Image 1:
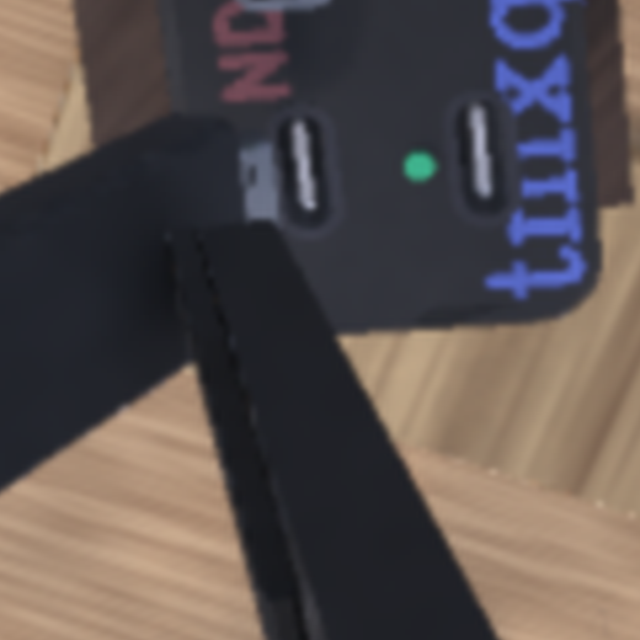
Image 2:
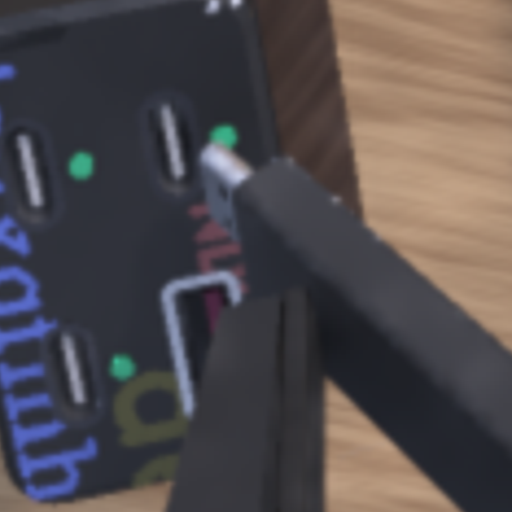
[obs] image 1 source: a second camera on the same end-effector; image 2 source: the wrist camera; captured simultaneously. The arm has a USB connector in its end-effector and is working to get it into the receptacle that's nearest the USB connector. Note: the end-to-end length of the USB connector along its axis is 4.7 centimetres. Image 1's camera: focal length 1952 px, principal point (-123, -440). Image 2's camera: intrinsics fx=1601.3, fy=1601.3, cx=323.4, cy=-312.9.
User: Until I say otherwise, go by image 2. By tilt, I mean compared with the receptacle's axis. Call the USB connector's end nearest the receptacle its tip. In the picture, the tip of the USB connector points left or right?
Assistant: left
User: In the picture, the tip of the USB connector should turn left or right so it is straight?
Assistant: right
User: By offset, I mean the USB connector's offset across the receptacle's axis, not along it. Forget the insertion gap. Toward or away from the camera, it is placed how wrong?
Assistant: Too far away from the camera
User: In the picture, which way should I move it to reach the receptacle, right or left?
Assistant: left
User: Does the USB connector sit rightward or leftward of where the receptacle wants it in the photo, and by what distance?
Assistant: Rightward, 3 mm
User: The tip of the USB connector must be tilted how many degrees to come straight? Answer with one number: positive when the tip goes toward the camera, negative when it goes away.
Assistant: -14°
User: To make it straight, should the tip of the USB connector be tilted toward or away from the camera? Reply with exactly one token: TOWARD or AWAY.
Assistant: AWAY
